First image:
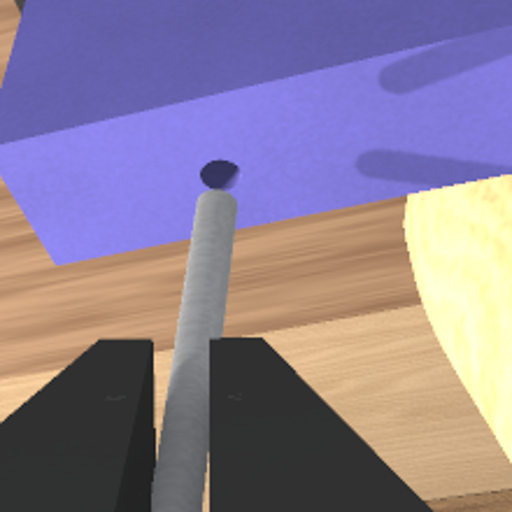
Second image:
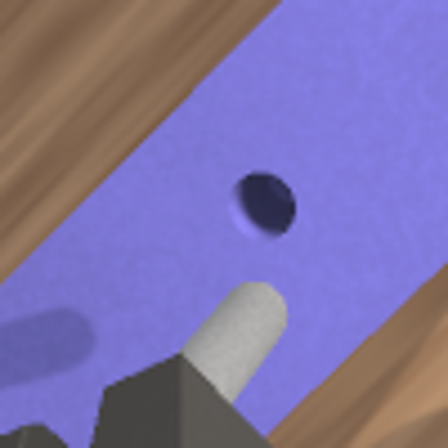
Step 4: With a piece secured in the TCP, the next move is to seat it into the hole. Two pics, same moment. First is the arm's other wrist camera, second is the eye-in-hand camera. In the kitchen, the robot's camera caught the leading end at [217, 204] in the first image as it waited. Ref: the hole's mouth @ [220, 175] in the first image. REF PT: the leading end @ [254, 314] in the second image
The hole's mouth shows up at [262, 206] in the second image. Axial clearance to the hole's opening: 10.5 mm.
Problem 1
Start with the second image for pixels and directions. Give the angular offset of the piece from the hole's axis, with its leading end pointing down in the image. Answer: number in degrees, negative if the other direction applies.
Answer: 2
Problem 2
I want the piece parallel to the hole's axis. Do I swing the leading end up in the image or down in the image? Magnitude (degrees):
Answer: 2° up
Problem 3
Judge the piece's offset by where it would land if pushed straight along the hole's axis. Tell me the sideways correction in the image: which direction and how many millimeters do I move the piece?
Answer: Left, 2.5 mm
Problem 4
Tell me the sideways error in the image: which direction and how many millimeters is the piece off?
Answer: Right, 2.5 mm
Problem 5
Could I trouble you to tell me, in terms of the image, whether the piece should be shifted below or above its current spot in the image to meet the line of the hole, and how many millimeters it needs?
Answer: Above, 4.6 mm
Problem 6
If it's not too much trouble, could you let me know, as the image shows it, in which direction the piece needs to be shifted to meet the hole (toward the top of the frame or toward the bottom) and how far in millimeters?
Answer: Toward the top of the frame, 4.6 mm
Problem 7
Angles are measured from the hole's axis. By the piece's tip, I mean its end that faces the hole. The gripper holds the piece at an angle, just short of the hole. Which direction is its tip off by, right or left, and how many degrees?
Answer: Left, 3 degrees
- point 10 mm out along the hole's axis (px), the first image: [218, 233]
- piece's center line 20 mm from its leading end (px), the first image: [198, 344]
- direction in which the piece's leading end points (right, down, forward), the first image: [0.10, -0.69, 0.72]
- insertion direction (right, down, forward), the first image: [0.03, -0.70, 0.72]
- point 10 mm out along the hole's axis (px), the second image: [221, 244]
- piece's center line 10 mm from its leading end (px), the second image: [218, 360]
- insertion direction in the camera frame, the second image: [0.19, -0.05, 0.98]
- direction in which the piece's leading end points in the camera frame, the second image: [0.13, -0.03, 0.99]
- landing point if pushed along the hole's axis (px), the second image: [295, 269]
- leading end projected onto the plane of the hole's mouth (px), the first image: [220, 143]
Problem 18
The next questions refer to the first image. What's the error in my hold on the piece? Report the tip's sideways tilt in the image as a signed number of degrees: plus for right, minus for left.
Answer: 4°
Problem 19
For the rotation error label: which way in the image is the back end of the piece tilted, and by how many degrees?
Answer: Left, 4°
